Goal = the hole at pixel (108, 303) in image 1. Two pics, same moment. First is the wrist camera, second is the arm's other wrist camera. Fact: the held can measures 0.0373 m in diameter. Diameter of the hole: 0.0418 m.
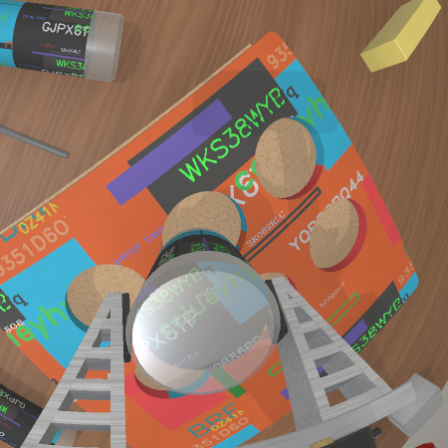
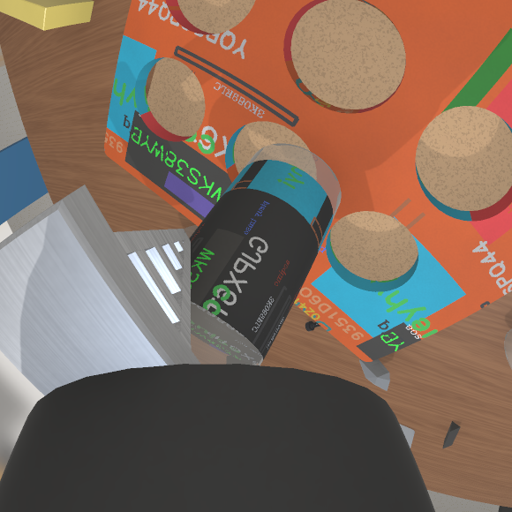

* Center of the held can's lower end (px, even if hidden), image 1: [197, 266]
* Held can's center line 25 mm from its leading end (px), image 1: [198, 279]
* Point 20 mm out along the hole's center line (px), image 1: [108, 322]
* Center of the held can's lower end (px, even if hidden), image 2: [295, 182]
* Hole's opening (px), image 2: [371, 254]
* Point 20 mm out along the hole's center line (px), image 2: [362, 285]
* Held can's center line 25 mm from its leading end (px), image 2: [268, 227]
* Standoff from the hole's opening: 7.1 mm
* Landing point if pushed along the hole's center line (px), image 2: [301, 175]
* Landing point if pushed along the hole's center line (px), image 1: [193, 261]
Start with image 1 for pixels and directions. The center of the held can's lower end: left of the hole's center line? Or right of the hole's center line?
Right
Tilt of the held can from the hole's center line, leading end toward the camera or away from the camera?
Away
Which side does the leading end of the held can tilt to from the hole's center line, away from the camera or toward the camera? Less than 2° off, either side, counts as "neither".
Away
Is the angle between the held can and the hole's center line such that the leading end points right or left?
Right
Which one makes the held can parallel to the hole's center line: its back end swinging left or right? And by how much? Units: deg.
Right, 10°
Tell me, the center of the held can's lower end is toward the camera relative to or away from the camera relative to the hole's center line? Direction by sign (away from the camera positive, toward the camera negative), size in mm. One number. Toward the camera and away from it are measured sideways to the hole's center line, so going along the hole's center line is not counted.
-8.1
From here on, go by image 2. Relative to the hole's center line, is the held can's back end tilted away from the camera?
Yes
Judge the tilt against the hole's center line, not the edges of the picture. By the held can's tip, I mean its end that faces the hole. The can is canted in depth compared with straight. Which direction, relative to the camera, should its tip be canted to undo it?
Away from the camera
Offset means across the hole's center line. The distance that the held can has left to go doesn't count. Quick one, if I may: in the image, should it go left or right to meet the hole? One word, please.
right
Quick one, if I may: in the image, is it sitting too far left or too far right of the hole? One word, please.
left
